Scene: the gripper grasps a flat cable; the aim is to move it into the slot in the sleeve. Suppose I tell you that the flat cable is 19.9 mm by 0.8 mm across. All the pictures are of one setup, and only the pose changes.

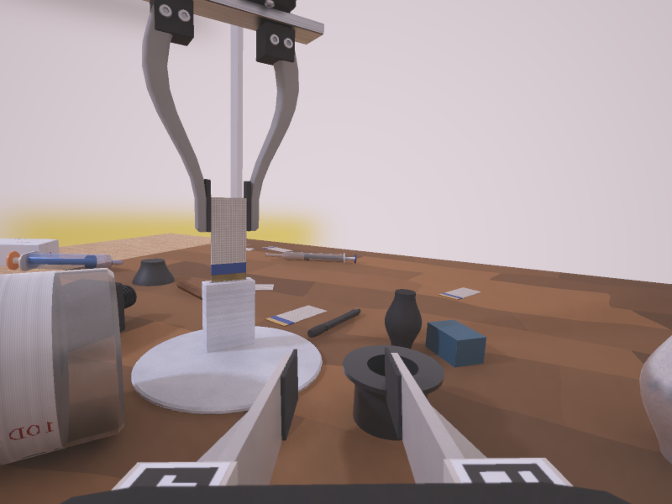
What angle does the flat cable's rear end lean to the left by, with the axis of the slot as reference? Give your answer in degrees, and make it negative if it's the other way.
0.0

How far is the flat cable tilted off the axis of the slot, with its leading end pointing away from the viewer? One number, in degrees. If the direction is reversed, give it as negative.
0.0
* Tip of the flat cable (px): (229, 280)
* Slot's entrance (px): (229, 280)
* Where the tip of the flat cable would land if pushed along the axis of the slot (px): (229, 280)
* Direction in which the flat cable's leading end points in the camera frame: [-0.04, 0.98, 0.17]
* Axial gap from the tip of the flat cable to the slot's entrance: 0.1 mm

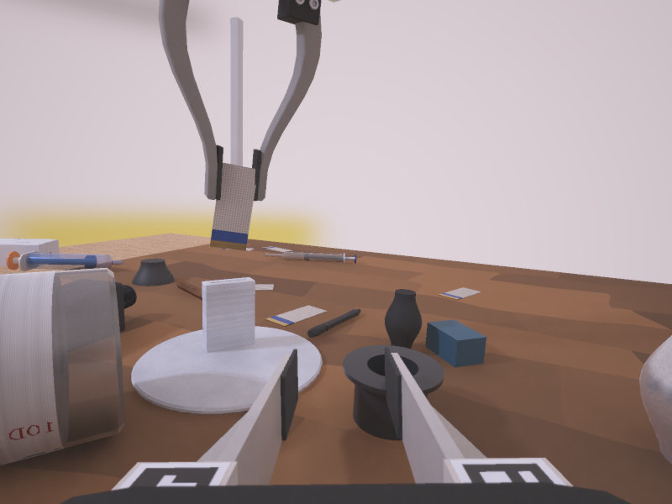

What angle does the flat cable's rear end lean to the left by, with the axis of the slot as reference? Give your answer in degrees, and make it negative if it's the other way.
-7.9

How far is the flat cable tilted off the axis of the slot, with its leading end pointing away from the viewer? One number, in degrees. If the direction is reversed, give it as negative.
3.0
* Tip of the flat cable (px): (228, 248)
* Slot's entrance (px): (229, 280)
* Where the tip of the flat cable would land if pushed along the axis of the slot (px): (228, 279)
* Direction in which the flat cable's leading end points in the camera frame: [-0.19, 0.97, 0.18]
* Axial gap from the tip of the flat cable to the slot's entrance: 18.1 mm
